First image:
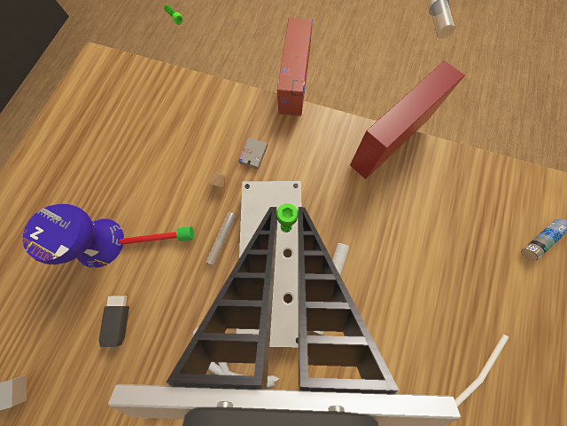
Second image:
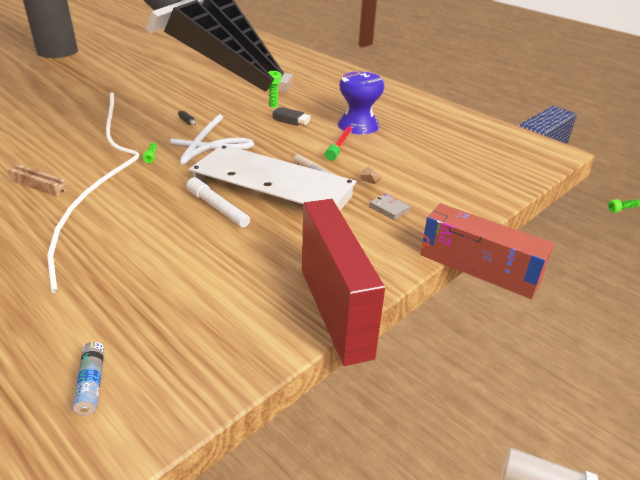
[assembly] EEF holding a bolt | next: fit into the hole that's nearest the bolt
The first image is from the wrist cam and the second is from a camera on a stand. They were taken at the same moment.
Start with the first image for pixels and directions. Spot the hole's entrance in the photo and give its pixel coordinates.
(287, 253)

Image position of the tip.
(286, 227)

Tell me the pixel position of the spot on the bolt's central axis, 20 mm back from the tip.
(287, 218)

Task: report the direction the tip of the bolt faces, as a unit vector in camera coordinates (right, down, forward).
[-0.01, 0.32, 0.95]

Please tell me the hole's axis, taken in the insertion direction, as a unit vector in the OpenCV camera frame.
[0.03, 0.27, 0.96]

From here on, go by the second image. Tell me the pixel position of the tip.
(273, 105)

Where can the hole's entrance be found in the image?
(267, 183)

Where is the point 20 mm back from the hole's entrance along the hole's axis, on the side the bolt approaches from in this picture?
(267, 165)

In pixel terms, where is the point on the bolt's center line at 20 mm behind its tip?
(273, 84)

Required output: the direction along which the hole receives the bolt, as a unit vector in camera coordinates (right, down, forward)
[-0.04, 0.80, 0.59]

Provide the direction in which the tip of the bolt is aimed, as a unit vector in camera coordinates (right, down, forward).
[-0.07, 0.76, 0.64]

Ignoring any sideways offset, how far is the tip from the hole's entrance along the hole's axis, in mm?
81.9 mm

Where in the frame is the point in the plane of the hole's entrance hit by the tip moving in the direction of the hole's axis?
(274, 185)

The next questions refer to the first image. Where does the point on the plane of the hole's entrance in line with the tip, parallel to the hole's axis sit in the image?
(287, 245)

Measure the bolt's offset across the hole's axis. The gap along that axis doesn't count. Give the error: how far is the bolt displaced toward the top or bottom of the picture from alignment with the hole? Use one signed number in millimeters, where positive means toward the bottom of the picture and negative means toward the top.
-7.8 mm

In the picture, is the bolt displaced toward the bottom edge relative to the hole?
No

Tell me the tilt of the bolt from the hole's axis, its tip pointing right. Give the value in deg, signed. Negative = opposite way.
-2
